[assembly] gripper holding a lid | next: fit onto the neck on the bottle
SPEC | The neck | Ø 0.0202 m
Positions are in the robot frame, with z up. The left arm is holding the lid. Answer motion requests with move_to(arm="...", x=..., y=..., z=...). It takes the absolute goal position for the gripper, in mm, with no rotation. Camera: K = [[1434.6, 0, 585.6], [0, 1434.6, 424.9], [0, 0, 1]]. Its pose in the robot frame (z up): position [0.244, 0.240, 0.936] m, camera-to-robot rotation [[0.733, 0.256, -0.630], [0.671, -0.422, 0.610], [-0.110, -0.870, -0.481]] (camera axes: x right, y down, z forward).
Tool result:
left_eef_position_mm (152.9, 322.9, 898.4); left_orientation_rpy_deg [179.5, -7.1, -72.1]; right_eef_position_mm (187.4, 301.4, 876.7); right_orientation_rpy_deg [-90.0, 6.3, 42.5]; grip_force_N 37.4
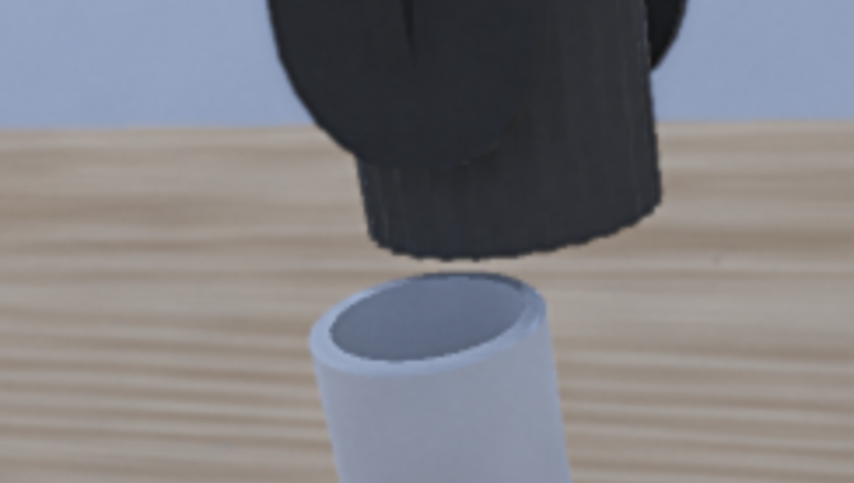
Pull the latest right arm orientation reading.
[-90.0, 6.3, 42.5]

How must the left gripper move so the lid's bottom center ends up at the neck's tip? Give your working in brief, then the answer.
Now at (152.9, 322.9, 898.4)
Move by (2.8, -14.2, -3.9)
x: 152.9 + 2.8 = 155.7
y: 322.9 - 14.2 = 308.7
z: 898.4 - 3.9 = 894.5
Answer: move_to(arm="left", x=155.7, y=308.7, z=894.5)
